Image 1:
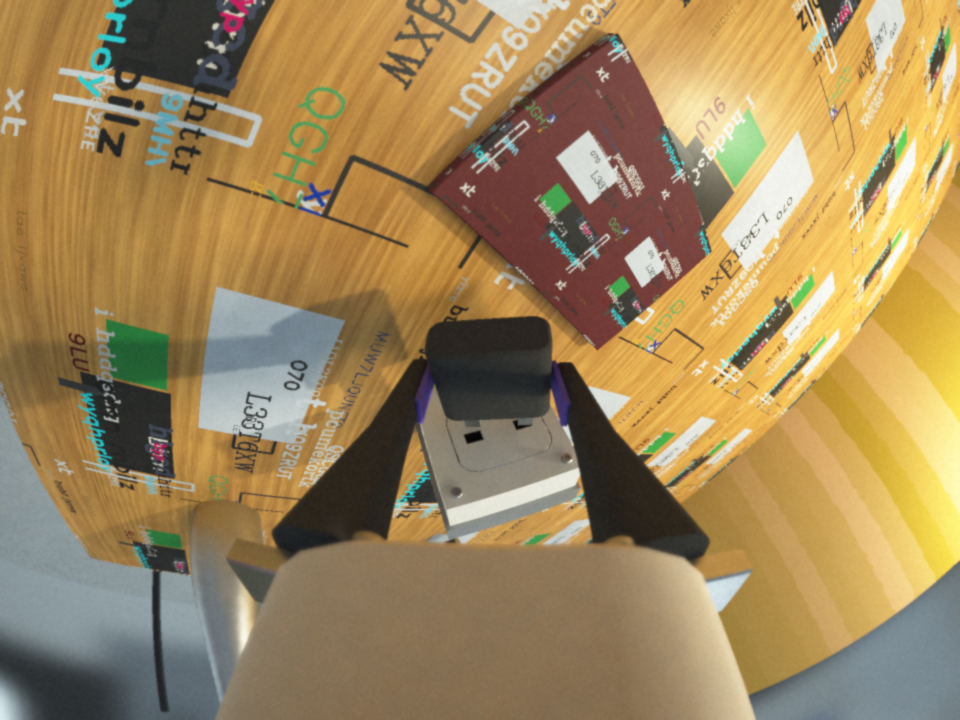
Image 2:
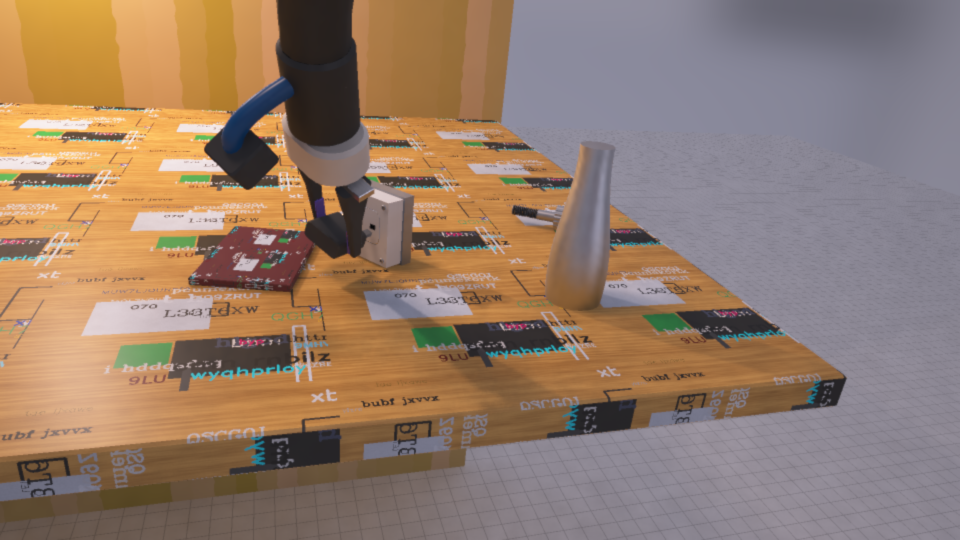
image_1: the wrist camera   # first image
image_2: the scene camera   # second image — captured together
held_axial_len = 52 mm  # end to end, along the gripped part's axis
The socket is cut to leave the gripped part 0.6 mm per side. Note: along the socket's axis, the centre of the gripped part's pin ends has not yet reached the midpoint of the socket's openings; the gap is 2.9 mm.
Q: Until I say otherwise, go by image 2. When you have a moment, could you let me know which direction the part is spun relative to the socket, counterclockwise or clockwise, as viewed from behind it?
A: Clockwise
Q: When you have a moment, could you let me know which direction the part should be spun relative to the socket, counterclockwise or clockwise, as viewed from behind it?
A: Counterclockwise
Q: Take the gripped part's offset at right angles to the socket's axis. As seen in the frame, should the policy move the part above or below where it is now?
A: Above
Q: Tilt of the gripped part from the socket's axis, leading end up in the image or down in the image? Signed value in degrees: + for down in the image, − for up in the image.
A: -3
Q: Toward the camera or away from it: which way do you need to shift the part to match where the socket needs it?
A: Toward
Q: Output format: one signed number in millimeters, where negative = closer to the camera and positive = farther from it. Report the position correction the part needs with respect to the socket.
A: -1.6
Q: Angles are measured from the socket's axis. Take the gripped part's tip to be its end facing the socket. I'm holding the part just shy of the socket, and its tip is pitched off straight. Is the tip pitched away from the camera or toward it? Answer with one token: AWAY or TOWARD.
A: AWAY
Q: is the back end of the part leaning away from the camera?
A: no
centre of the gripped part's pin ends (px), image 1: (499, 422)
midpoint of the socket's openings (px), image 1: (498, 430)
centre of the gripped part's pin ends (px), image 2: (361, 225)
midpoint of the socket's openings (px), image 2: (364, 223)
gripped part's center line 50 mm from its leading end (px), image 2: (322, 239)
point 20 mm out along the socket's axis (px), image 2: (347, 228)
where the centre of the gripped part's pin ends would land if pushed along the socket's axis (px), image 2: (363, 224)
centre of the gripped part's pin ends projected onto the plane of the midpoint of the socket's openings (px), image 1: (499, 426)
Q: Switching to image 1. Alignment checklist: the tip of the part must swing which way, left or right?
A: left
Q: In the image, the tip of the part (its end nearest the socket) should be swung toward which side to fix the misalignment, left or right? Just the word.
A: left
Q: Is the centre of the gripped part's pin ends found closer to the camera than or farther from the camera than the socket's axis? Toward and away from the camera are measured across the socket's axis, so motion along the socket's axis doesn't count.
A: farther
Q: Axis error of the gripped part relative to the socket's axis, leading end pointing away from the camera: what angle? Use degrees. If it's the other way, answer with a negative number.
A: 3
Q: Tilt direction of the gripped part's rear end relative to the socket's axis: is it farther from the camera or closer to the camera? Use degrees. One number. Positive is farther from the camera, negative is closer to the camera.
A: -3
